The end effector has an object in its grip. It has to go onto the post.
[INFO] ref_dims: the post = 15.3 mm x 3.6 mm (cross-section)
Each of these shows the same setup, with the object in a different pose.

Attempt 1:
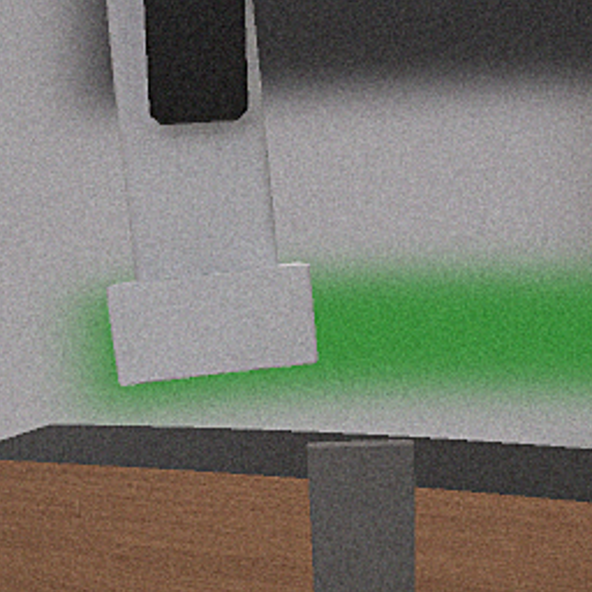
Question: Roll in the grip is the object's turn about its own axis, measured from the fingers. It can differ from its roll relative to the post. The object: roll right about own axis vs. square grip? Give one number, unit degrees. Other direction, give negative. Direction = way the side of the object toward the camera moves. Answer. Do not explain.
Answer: -1

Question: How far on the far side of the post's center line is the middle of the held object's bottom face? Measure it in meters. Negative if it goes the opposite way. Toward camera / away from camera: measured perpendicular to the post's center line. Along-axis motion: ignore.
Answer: -0.002

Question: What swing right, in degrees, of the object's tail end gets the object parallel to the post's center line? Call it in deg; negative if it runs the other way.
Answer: 2

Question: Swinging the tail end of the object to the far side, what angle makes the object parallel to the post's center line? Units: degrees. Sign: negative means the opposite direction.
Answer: 2
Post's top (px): [360, 443]
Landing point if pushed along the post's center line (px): [224, 453]

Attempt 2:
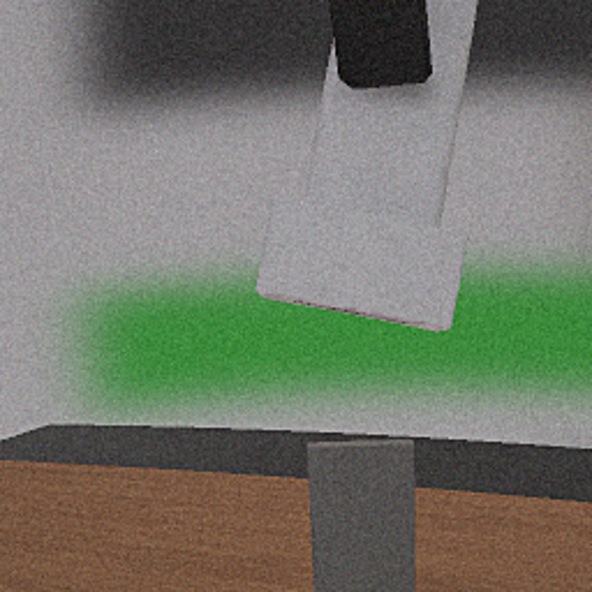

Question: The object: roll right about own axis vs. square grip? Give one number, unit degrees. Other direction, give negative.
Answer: 17

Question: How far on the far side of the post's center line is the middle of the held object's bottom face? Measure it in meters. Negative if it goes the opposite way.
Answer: 0.001

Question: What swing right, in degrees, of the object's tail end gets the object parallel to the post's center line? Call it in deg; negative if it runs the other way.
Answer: -13

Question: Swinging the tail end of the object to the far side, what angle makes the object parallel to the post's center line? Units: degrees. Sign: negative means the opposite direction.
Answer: -6
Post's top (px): [360, 443]
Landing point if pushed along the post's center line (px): [358, 442]

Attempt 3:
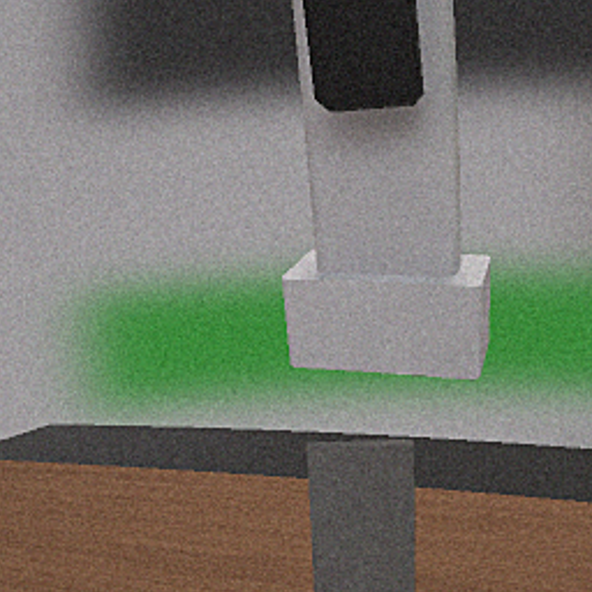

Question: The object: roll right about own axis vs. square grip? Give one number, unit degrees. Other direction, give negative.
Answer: 1

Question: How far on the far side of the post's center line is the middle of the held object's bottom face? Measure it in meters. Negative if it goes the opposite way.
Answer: 0.002

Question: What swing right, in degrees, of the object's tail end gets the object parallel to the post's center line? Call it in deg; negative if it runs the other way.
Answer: 0

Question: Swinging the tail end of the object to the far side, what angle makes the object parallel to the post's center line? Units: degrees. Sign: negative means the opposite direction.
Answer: 17
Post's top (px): [360, 443]
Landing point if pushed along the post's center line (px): [395, 440]

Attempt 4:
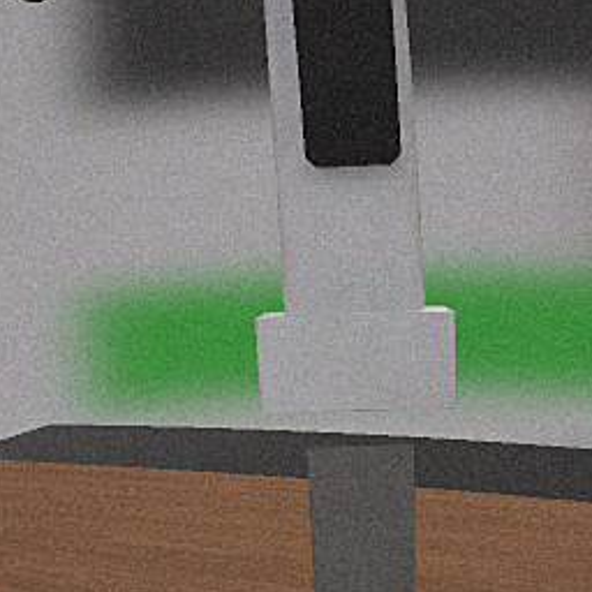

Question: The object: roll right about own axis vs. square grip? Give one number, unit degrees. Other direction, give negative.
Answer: 0

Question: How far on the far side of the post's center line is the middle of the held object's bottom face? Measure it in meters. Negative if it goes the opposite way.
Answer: 0.000

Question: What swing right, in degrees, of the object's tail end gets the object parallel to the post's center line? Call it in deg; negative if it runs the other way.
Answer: 0

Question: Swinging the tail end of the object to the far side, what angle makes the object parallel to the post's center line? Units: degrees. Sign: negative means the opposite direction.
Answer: 0
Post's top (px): [360, 443]
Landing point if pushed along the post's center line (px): [360, 443]

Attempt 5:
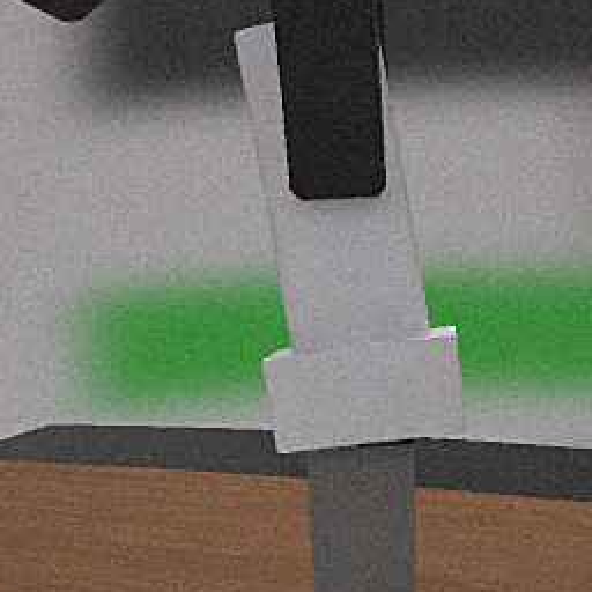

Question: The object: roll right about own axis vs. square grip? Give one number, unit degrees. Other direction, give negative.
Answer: 0

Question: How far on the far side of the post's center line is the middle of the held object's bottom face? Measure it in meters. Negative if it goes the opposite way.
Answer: 0.000

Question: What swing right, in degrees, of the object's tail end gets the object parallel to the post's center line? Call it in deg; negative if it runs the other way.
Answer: 6

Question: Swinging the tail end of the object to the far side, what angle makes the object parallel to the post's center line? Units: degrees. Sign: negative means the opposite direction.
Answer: 0
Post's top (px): [360, 443]
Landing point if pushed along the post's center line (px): [375, 443]

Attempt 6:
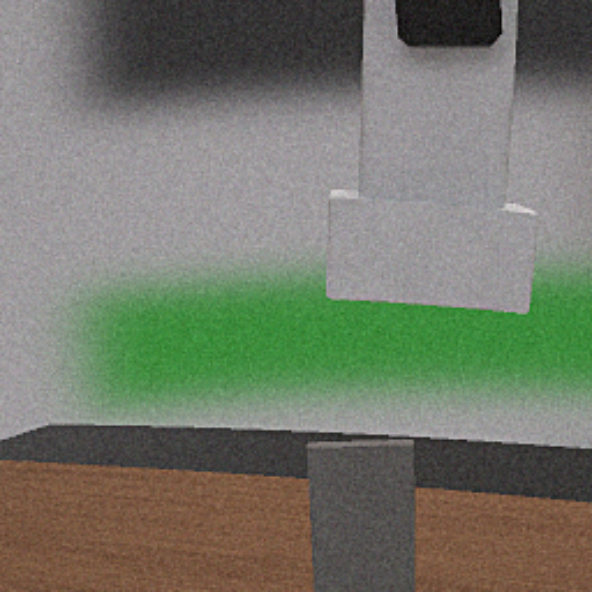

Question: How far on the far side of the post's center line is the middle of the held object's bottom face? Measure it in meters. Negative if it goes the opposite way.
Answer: -0.002

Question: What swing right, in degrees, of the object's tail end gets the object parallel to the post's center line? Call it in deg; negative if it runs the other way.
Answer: -6

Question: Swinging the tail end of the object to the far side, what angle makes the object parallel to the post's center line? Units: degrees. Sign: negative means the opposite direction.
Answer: 10
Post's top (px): [360, 443]
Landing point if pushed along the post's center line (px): [428, 445]

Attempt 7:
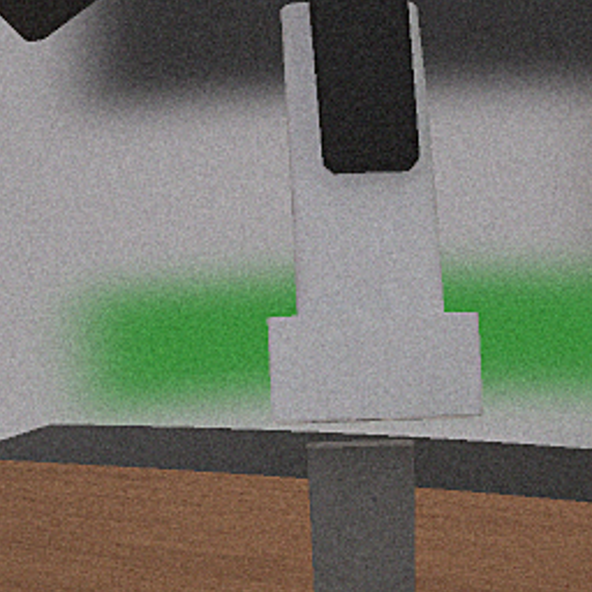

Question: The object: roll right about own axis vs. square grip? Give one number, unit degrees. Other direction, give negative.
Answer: 0

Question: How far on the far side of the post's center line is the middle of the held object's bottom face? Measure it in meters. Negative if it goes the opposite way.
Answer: -0.009

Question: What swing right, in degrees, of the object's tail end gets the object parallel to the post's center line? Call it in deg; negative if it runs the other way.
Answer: 0

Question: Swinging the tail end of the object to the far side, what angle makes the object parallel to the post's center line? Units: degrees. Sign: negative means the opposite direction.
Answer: -12
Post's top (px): [360, 443]
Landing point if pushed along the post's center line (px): [376, 457]

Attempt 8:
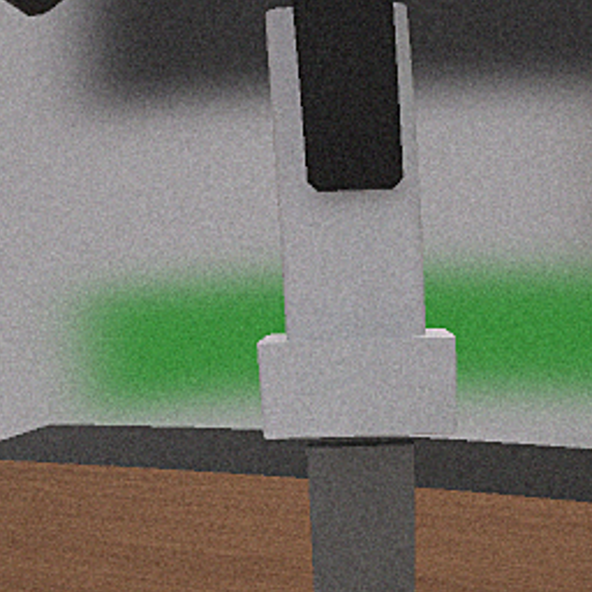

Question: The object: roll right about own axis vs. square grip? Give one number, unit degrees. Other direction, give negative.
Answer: 0

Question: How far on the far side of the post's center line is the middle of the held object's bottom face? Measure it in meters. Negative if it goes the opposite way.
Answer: 0.000

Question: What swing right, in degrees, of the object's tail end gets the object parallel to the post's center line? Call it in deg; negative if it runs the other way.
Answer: 0

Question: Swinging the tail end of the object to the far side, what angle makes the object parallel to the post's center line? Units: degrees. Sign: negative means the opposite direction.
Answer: 0
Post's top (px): [360, 443]
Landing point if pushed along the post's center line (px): [360, 443]
